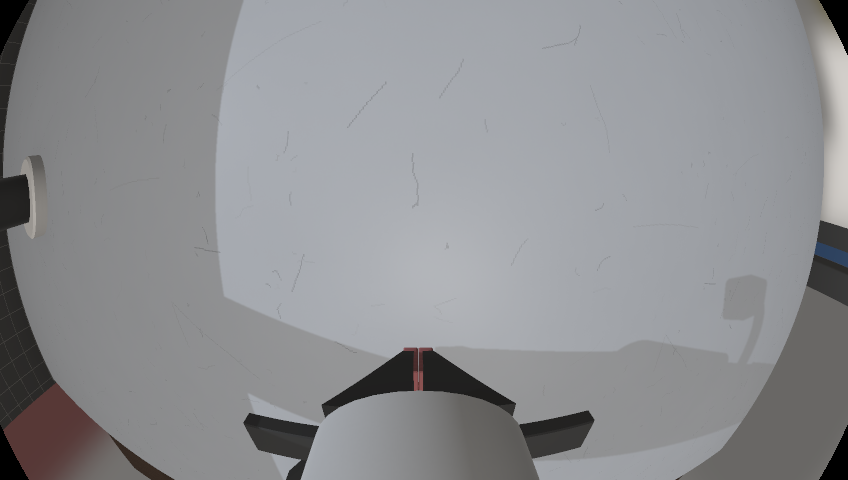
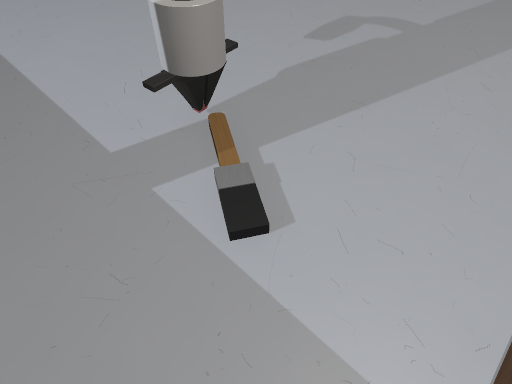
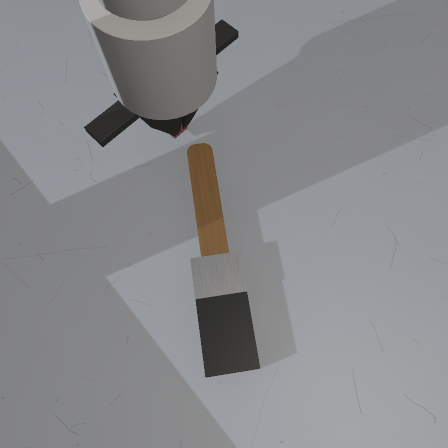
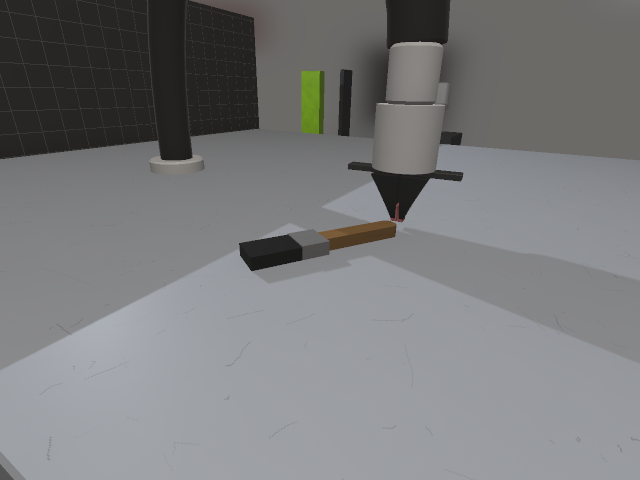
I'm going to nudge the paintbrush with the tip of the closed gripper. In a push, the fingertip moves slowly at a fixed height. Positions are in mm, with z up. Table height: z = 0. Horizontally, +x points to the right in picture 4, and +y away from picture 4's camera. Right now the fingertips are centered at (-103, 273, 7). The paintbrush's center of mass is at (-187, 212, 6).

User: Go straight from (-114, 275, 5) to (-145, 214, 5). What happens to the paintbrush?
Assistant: It slides, and turns clockwise by about 25° (seen from above).
